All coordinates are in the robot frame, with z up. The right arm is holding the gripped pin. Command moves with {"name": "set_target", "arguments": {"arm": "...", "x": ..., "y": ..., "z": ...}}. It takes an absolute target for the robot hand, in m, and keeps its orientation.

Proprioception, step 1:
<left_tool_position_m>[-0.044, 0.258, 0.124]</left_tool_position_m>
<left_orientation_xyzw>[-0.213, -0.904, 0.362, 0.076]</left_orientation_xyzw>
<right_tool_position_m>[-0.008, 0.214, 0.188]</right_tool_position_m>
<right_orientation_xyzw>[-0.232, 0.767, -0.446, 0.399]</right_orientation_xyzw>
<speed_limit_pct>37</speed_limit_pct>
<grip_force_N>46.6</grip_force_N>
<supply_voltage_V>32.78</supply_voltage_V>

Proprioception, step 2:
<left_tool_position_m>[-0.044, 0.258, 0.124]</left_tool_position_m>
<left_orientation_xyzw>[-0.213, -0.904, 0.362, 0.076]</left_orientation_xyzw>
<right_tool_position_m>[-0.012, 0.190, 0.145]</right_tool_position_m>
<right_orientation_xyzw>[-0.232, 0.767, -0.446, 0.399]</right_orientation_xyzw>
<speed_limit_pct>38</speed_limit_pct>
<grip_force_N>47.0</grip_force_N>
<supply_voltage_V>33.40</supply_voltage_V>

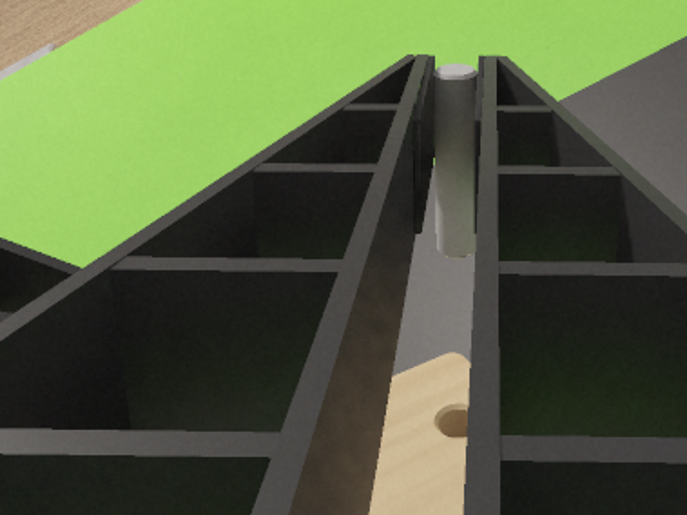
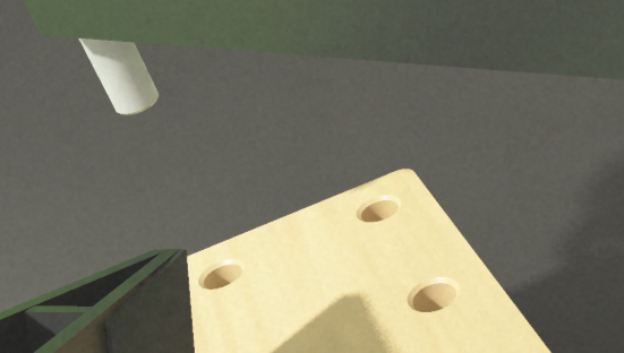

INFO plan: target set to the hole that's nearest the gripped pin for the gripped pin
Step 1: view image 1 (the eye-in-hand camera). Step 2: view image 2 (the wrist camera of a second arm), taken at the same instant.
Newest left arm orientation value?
[-0.213, -0.904, 0.362, 0.076]
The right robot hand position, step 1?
[-0.008, 0.214, 0.188]
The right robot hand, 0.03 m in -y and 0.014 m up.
{"name": "set_target", "arguments": {"arm": "right", "x": -0.012, "y": 0.160, "z": 0.159}}
